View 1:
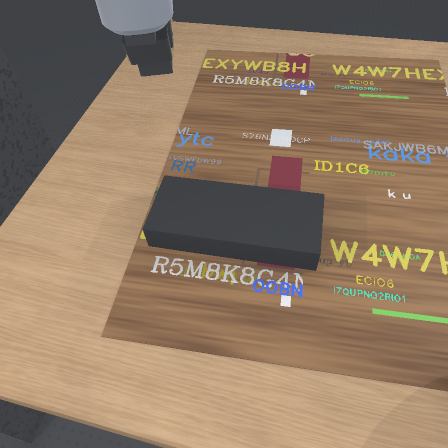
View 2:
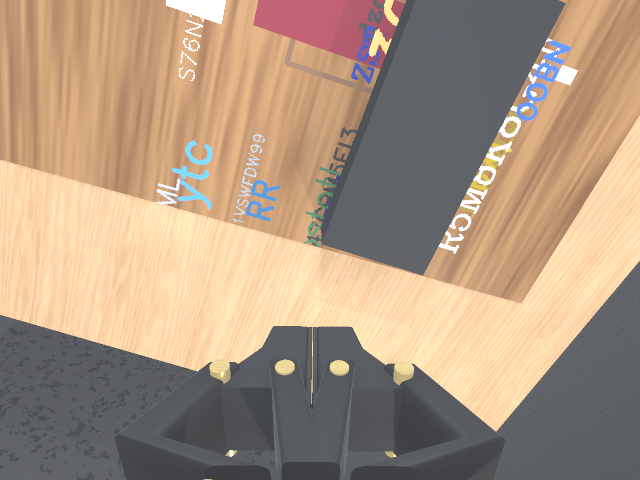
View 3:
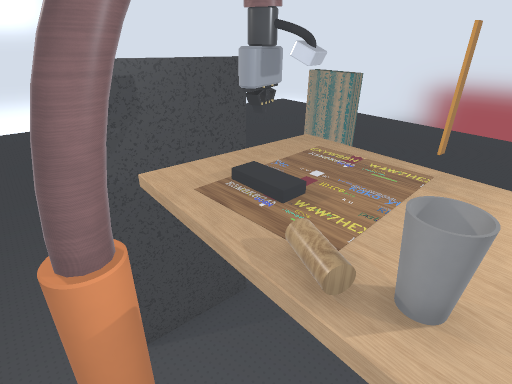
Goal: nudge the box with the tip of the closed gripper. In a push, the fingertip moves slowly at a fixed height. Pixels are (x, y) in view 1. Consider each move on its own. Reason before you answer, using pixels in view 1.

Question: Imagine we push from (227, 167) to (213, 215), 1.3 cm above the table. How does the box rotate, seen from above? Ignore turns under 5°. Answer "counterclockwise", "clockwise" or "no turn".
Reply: Center of mass: (235, 220)
Looking along the push, its line passes 1.9 cm right of the center of mass.
Pushing on the right turns it counterclockwise.
Answer: counterclockwise

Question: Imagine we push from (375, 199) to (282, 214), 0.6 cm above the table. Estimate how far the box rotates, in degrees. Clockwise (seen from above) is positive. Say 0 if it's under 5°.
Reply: Center of mass: (235, 220)
Looking along the push, its line passes 0.3 cm right of the center of mass.
That leaves almost no lever to turn it.
Answer: 0
